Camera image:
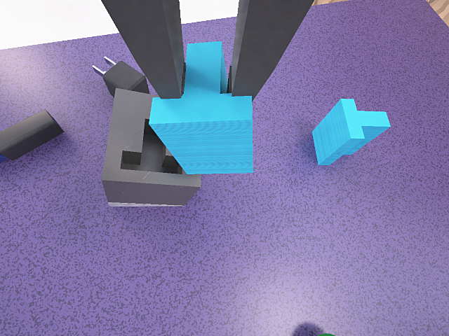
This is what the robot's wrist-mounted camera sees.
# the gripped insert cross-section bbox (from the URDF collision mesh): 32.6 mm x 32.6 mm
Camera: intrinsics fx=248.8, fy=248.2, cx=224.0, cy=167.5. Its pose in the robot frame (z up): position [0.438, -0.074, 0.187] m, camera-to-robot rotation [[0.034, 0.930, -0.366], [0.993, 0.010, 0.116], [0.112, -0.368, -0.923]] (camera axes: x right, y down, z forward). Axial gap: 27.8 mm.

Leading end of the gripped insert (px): (220, 143)
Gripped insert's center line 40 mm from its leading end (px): (206, 94)
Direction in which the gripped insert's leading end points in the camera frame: [0.11, 0.35, 0.93]
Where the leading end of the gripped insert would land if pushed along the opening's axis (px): (205, 163)

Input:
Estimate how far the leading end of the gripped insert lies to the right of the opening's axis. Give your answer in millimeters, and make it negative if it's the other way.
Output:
31.9

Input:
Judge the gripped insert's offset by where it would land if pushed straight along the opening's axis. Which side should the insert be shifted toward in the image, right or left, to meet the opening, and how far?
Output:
Left, 31.9 mm

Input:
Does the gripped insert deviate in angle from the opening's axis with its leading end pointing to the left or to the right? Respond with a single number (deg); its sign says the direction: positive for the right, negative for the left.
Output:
24

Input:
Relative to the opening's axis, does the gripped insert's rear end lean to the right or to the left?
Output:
Left

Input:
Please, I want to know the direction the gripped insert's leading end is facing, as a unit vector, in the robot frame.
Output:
[-0.01, 0.22, -0.97]

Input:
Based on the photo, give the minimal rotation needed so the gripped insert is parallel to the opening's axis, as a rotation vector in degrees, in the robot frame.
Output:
[-26, 0, 0]

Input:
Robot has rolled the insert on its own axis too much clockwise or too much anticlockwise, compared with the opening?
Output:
clockwise

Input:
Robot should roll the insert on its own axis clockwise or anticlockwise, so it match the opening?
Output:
anticlockwise

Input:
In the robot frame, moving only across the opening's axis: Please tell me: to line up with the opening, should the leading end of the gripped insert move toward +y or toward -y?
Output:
-y

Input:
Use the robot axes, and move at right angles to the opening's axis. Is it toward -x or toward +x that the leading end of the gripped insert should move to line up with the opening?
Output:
-x

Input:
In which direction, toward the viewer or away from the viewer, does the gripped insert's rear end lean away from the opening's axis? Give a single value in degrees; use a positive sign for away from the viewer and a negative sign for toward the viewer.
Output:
-10

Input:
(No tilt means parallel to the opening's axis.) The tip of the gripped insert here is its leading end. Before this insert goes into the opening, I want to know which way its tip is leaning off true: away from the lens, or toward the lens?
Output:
Away from the lens
